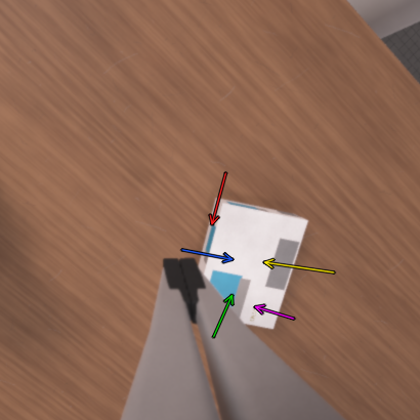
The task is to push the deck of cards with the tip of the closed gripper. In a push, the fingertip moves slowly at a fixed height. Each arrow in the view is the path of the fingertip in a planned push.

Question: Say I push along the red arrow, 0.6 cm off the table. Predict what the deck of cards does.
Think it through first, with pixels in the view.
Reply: The push goes from (225, 173) to (212, 224).
In the view, it goes mostly down.
The center of mass is at (244, 263).
The push's line passes left of the center of mass.
Pushing down, left of the center of mass, turns it counterclockwise.
Answer: It slides, and turns counterclockwise by about 15° (seen from above).
